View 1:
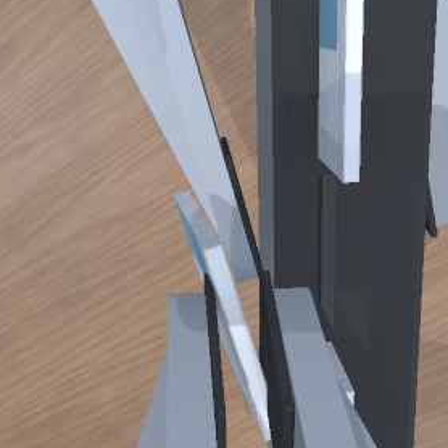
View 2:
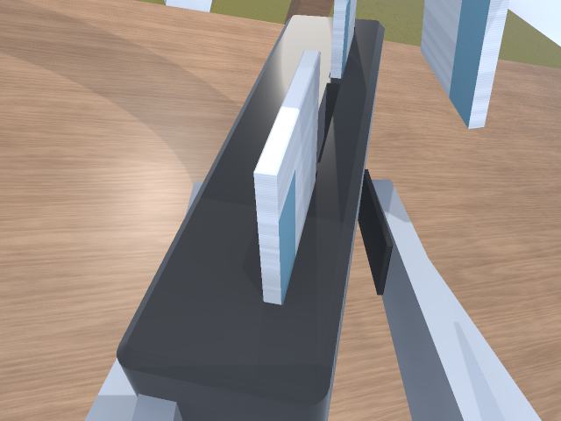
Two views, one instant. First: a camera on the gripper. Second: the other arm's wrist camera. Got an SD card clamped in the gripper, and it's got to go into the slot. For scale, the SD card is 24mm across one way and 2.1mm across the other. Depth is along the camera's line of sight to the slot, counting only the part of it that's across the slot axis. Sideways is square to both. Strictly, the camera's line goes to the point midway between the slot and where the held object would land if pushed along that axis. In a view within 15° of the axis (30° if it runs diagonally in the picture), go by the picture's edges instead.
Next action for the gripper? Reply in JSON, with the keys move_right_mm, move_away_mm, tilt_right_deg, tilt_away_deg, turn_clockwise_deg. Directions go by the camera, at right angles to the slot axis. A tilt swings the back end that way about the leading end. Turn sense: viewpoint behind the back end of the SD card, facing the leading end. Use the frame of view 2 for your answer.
{"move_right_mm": -18.8, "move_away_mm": 0.7, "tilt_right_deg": 6, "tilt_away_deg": 0, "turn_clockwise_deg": 15}
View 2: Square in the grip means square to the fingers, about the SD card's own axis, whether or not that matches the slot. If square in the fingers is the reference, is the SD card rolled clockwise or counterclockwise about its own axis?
Counterclockwise
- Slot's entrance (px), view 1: (326, 254)
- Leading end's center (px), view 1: (206, 270)
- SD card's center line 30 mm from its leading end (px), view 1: (242, 341)
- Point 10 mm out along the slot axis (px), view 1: (337, 272)
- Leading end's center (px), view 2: (448, 85)
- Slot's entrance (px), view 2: (323, 118)
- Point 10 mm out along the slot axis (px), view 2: (326, 64)
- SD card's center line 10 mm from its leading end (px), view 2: (456, 19)
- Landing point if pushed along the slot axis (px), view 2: (436, 133)
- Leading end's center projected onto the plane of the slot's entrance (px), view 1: (204, 254)
